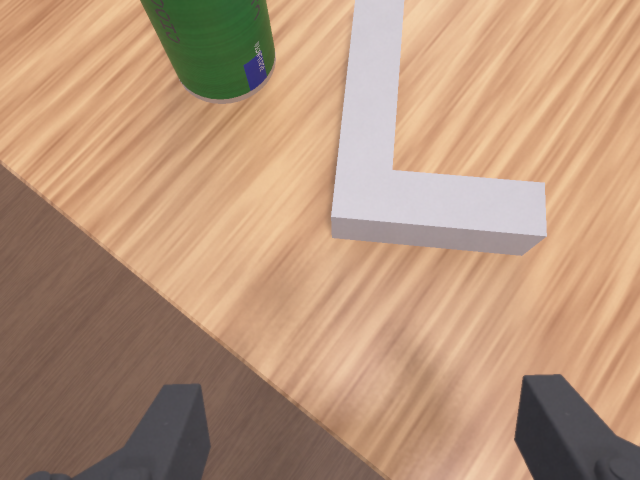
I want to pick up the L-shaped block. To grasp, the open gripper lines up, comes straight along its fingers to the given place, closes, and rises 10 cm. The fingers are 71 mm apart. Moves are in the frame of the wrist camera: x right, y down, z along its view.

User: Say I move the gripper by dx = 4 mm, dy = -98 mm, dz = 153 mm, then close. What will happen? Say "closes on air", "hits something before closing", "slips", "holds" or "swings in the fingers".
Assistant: holds

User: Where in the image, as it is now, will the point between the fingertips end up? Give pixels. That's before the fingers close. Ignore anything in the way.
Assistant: (344, 132)
